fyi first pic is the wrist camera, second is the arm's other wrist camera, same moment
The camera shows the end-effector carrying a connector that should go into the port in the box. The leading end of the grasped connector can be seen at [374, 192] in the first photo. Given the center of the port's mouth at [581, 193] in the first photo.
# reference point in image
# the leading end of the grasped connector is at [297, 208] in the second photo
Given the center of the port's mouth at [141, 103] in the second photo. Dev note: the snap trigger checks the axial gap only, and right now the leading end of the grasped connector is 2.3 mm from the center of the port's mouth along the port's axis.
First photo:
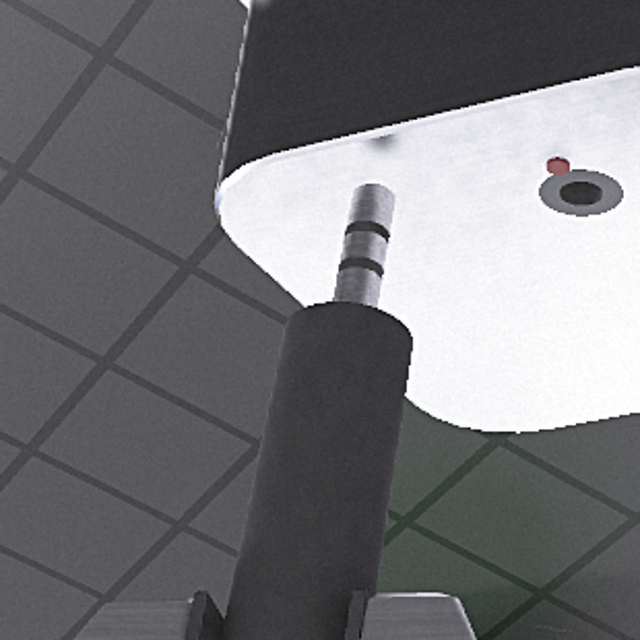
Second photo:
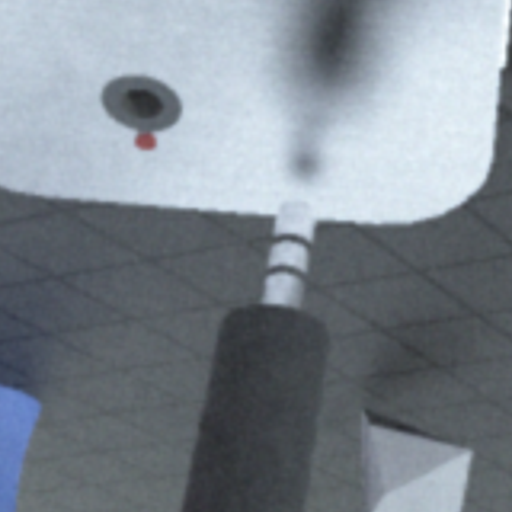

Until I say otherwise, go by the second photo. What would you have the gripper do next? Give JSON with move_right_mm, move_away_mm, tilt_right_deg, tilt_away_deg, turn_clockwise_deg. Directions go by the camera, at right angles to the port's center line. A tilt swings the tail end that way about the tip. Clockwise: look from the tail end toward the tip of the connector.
{"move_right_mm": -15.7, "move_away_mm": -6.4, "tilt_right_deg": -1, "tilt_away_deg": -4, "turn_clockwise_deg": 0}
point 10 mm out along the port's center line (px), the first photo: [577, 296]
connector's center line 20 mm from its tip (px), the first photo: [337, 405]
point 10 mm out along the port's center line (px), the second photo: [116, 185]
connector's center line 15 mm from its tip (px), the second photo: [273, 344]
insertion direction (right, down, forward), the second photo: [0.00, -0.70, 0.71]
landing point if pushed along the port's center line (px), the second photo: [301, 189]
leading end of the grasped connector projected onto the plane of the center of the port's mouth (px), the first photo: [377, 168]

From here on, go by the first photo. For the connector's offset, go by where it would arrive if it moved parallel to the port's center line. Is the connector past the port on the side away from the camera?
No

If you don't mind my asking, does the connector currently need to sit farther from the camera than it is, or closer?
farther
